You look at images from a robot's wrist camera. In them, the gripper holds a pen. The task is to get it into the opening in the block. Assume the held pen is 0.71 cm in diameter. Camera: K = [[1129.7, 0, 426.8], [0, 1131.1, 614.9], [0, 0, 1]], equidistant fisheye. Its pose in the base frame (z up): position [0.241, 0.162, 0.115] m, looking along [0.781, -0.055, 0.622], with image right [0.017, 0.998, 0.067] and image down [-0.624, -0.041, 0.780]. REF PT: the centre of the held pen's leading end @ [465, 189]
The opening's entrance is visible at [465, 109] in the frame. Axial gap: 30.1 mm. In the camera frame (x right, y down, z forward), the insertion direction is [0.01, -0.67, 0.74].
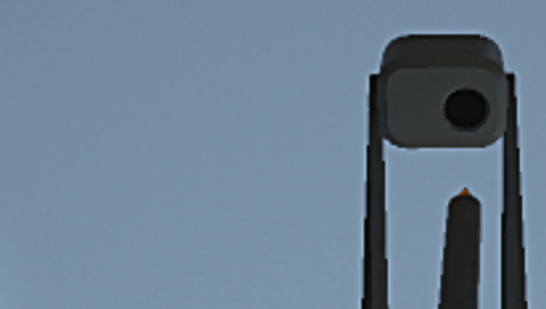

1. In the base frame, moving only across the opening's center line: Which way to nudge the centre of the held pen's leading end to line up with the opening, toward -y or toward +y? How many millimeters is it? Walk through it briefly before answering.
Move to the right ≈ 0.9 mm, along [0.00, 1.00, 0.00]
Move further from the camera ≈ -9.2 mm, along [0.06, 0.00, 1.00]
y: 0.9 × 1.0 + -9.2 × 0.0 = 0.9 mm
Answer: 0.9 mm +y
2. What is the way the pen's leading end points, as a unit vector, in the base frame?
[0.99, 0.04, -0.11]
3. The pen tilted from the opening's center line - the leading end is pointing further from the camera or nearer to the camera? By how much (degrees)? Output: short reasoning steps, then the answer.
Leading end at [465, 189]
50 mm back along its center line: [458, 301]
If it were straight, that would be at [470, 287]
The difference has a component of 13.7 px further from the camera
At about 5.05 px/mm, that's 13.7 / 5.05 = 2.7 mm
Its rear end leans asin(2.7 / 50) = 3° that way, so its leading end points nearer to the camera
Answer: 3 deg nearer
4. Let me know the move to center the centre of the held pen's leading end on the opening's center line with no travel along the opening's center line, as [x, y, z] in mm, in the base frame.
[-0.5, 0.9, -9.2]
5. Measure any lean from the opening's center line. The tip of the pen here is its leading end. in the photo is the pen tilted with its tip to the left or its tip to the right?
right
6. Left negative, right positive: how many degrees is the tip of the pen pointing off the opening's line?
3°
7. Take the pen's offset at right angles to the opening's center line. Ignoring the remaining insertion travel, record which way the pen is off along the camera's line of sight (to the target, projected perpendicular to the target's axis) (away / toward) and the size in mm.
Away, 9.2 mm
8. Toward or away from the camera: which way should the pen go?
Toward the camera
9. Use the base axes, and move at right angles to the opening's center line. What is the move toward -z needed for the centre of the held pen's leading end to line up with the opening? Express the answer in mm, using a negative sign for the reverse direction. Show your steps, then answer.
Move to the right ≈ 0.9 mm, along [0.00, 1.00, 0.00]
Move further from the camera ≈ -9.2 mm, along [0.06, 0.00, 1.00]
z: 0.9 × 0.0 + -9.2 × 1.0 = -9.2 mm
Answer: 9.2
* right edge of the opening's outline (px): [487, 108]
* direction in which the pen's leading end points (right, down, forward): [0.05, -0.71, 0.70]
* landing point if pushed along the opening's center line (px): [463, 146]
